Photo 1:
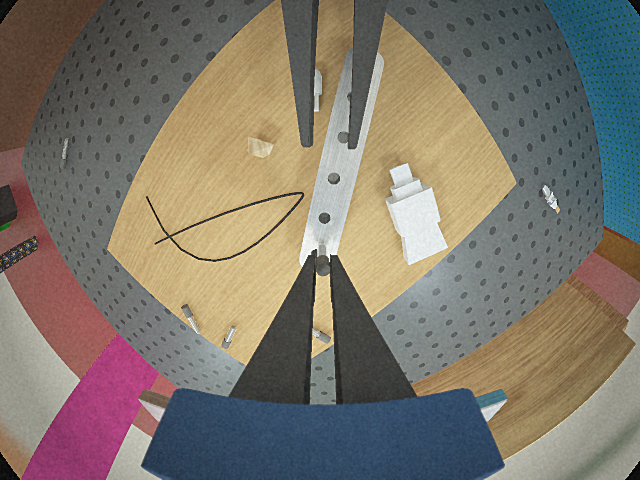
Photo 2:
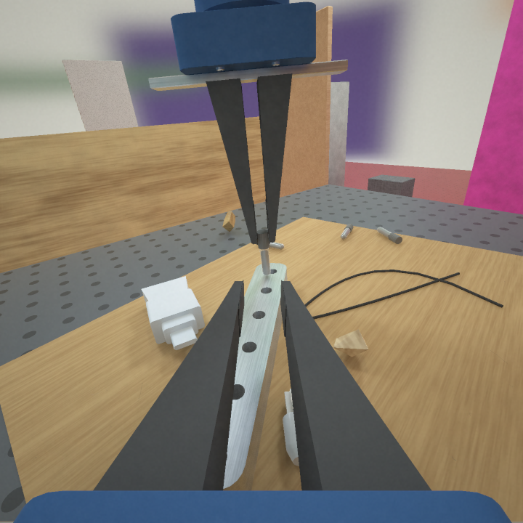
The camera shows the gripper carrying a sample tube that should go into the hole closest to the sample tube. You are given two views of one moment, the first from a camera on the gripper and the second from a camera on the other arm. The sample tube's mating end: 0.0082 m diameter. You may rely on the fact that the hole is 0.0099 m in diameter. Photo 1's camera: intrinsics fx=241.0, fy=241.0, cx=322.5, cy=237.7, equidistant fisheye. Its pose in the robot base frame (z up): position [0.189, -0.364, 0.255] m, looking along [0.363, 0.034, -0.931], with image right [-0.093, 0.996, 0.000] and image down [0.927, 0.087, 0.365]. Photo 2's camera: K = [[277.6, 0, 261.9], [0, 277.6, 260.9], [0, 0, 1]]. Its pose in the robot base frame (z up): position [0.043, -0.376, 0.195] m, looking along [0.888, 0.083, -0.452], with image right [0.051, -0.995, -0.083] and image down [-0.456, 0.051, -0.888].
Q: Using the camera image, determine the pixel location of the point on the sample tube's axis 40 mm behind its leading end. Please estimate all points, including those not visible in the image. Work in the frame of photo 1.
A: [322, 267]
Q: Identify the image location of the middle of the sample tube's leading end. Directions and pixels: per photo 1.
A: [322, 246]
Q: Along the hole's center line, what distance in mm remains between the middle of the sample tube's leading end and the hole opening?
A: 1 mm
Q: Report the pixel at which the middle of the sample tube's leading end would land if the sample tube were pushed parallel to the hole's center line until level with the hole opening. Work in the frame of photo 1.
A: [322, 246]
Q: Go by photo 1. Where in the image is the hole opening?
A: [316, 254]
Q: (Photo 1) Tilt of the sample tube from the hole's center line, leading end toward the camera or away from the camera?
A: away
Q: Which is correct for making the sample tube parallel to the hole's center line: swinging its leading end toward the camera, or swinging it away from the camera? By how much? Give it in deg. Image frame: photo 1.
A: toward, 2.0°
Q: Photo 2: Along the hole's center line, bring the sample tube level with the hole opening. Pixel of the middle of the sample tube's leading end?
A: [266, 275]
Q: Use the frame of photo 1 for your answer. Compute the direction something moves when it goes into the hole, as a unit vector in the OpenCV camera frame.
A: [0.00, -0.36, 0.93]
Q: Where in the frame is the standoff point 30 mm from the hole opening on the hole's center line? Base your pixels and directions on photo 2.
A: [269, 243]
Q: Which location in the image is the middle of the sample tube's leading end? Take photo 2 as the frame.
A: [266, 275]
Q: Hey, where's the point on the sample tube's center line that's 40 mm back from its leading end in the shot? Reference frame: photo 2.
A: [262, 236]
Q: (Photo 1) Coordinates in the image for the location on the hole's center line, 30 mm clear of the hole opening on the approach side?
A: [315, 270]
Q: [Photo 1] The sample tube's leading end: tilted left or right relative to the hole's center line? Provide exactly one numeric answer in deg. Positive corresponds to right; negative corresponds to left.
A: -0.8
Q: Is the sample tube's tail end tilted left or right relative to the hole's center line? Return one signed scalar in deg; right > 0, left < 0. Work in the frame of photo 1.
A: +0.8
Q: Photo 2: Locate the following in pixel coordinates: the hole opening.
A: [272, 271]
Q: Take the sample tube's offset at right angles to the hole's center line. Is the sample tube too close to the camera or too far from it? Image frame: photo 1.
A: Too close
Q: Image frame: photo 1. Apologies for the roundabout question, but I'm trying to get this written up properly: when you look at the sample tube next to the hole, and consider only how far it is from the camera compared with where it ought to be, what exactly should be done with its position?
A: Move it farther from the camera
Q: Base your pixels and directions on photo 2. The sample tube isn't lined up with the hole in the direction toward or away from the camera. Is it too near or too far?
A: Too near
